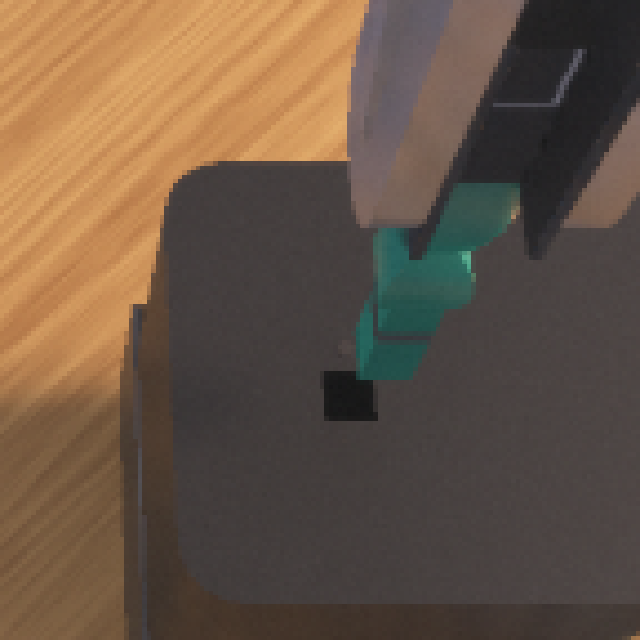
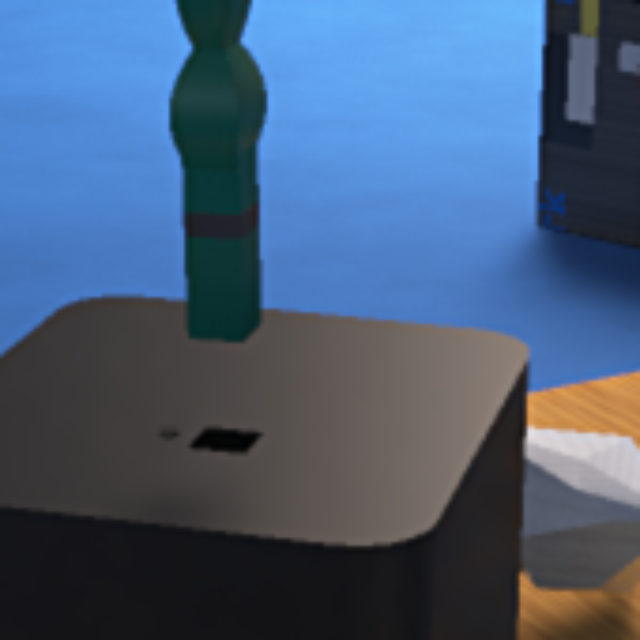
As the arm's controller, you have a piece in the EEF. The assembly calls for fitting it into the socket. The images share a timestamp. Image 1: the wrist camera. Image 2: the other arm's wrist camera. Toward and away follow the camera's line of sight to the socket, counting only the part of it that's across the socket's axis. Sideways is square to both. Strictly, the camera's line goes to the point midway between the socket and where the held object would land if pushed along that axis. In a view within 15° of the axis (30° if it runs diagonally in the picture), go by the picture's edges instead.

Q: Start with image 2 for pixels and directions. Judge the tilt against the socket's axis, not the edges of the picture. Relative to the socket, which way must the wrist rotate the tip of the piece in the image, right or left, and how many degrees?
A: Left, 2 degrees

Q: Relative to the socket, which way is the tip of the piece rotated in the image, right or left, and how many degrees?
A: Right, 2 degrees

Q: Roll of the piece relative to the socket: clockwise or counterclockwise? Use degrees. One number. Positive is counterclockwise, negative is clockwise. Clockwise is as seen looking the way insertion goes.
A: 0

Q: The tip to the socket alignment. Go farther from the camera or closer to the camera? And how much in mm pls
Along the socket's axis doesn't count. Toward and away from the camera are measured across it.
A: Closer, 2 mm

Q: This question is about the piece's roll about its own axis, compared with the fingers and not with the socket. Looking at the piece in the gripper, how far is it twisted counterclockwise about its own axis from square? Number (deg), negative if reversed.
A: 0
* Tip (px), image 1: (381, 357)
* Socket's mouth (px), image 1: (349, 396)
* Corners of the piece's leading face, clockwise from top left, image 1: (353, 333), (405, 333), (410, 381), (358, 381)
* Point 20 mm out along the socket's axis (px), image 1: (383, 330)
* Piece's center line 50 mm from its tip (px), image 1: (487, 126)
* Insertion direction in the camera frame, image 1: [-0.01, 0.40, 0.92]
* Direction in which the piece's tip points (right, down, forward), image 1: [0.00, 0.43, 0.90]
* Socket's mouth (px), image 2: (225, 440)
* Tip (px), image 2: (225, 331)
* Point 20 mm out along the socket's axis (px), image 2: (226, 247)
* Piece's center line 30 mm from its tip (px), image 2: (216, 32)
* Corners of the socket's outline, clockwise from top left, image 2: (206, 426), (263, 432), (245, 454), (186, 448)
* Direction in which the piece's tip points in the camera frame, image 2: [-0.01, 0.96, 0.27]
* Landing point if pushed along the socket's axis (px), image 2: (224, 433)
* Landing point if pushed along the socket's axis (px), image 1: (364, 391)

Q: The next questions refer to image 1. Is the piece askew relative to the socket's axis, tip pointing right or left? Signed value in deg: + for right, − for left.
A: +1
